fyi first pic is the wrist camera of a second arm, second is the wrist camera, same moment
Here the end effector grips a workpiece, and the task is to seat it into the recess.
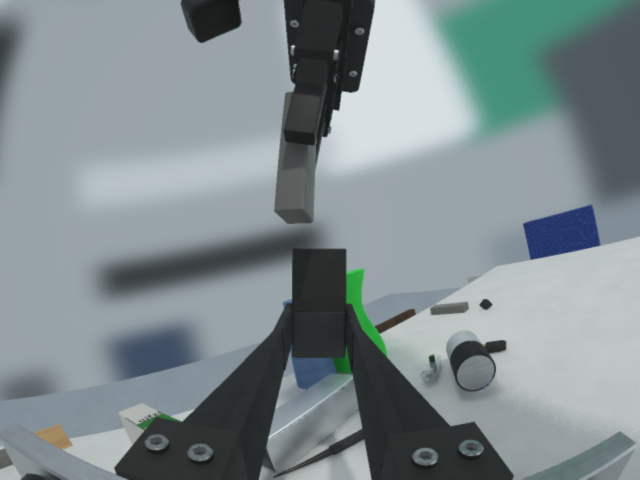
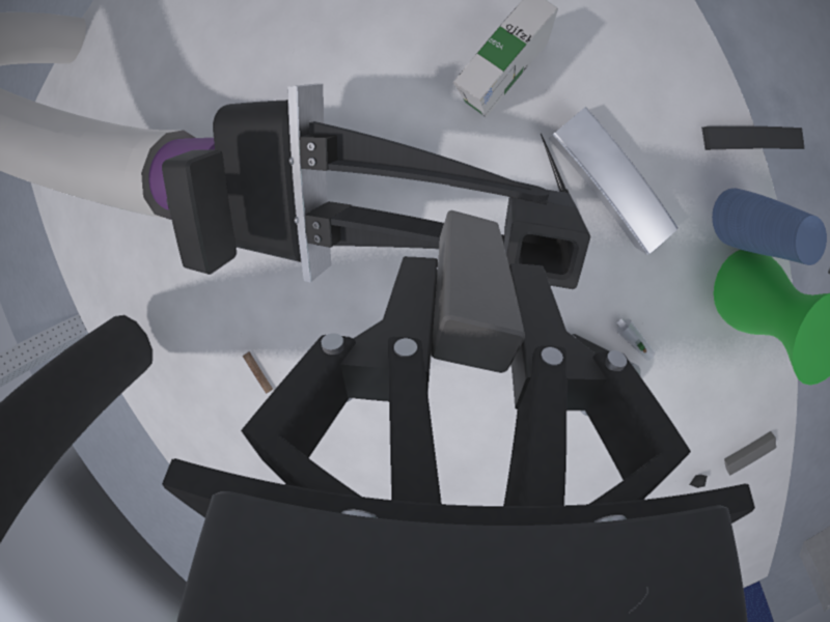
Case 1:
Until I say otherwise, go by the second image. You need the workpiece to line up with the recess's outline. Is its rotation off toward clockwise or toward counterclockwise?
It's off toward clockwise.
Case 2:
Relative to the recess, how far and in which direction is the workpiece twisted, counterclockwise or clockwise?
It's twisted 10.4° clockwise.
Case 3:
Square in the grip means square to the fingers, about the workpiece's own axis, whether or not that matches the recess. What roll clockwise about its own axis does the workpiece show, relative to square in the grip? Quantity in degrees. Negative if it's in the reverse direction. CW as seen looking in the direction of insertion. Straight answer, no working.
11.6
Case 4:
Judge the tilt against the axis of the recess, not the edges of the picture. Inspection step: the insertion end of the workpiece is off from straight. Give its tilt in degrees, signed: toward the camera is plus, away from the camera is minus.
2.0°
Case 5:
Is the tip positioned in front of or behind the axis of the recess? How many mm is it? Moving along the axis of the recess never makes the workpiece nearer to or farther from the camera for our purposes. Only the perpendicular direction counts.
In front, 15.1 mm
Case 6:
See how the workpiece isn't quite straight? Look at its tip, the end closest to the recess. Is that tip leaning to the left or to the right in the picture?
Left
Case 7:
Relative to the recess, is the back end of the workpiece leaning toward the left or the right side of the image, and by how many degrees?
Toward the right side, 6.9 degrees
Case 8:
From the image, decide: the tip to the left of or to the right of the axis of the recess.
Left
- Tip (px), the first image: [294, 218]
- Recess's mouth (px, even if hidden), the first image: [319, 250]
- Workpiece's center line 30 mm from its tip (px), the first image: [298, 153]
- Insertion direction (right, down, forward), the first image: [-0.01, 0.99, -0.13]
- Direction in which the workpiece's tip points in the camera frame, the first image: [-0.02, 0.97, -0.25]
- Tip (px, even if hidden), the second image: [469, 231]
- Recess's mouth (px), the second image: [546, 256]
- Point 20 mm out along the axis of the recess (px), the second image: [551, 282]
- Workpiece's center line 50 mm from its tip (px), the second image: [475, 319]
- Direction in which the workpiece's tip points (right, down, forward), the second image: [0.09, -0.58, 0.81]
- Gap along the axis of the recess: 11.4 mm
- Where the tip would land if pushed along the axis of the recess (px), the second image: [471, 219]
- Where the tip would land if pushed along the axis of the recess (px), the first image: [294, 245]
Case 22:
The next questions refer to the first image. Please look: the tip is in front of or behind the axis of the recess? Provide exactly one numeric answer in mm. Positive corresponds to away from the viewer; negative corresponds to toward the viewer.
-29.7
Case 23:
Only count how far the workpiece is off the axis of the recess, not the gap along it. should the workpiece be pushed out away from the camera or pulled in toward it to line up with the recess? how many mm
pushed out away from the camera, 29.7 mm
